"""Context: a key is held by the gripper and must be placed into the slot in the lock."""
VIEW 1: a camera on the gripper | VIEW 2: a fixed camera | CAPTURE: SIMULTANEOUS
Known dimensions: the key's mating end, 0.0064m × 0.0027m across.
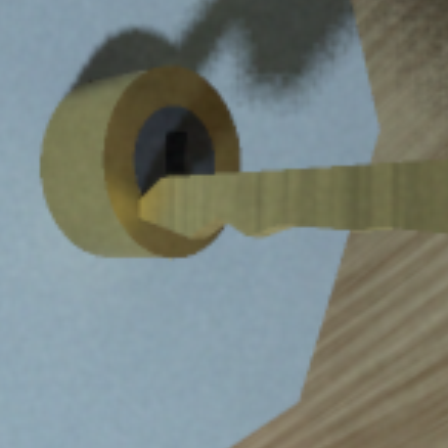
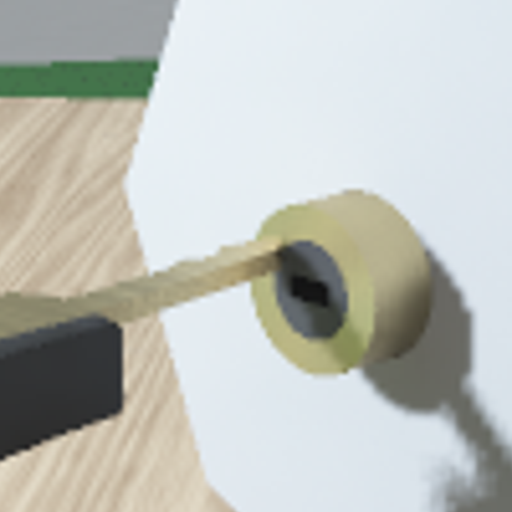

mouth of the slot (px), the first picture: [175, 162]
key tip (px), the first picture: [148, 209]
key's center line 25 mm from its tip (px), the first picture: [384, 201]
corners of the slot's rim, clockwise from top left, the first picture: [166, 130], [186, 132], [184, 194], [164, 192]
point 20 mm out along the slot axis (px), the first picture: [348, 147]
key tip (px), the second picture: [276, 249]
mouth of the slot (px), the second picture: [310, 290]
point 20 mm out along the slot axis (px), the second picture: [187, 324]
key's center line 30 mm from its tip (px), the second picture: [90, 312]
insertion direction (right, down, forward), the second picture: [0.81, -0.14, 0.57]
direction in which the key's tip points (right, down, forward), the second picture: [0.81, -0.19, 0.56]
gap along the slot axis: 0.2 mm
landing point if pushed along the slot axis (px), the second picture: [278, 249]
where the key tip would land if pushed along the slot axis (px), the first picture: [146, 209]
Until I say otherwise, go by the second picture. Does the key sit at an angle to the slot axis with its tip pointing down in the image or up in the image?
up
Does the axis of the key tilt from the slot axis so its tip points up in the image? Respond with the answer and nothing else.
yes
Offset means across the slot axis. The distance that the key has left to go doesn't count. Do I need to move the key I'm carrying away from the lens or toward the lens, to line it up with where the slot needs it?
I need to move it toward the lens.
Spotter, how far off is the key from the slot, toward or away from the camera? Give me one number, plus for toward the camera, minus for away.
-3.5 mm
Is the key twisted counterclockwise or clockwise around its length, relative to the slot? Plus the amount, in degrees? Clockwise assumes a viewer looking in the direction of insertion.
counterclockwise, 2 deg
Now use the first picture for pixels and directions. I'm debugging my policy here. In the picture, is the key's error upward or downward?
Downward
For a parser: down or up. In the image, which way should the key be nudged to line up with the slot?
up
